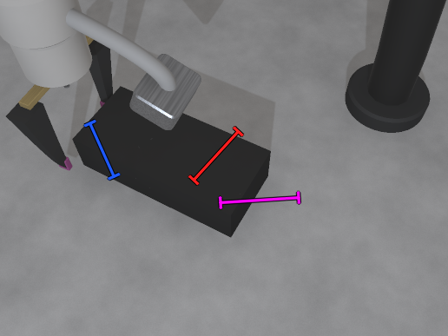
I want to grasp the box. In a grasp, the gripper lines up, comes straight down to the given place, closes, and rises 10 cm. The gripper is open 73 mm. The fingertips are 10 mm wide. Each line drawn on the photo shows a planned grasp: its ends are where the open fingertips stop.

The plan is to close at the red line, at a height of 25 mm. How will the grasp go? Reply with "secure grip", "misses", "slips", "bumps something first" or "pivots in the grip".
bumps something first
